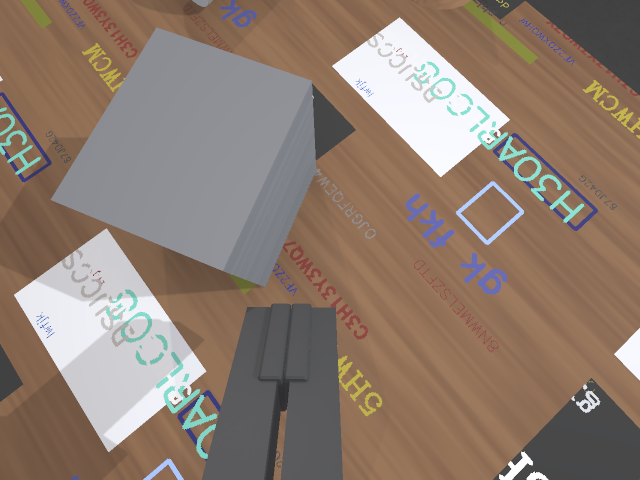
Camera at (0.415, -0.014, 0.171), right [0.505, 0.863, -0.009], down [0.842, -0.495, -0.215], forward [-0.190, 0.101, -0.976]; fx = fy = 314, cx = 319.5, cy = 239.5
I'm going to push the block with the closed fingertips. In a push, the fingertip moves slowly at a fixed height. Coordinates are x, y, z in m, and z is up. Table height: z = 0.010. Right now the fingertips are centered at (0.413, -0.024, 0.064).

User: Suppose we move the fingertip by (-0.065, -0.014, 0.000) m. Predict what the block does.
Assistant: It slides, and turns clockwise by about 35° (seen from above).

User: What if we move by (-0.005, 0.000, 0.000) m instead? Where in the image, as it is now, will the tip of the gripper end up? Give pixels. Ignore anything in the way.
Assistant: (285, 306)

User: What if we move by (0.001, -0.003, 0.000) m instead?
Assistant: (285, 328)

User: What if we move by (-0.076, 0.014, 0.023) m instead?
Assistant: (207, 83)

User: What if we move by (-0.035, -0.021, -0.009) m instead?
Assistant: (201, 265)

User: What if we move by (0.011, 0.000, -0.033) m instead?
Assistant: (312, 341)

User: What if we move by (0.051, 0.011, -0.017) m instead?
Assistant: (394, 429)

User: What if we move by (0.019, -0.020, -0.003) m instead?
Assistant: (269, 405)

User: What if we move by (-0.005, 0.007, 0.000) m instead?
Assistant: (305, 297)
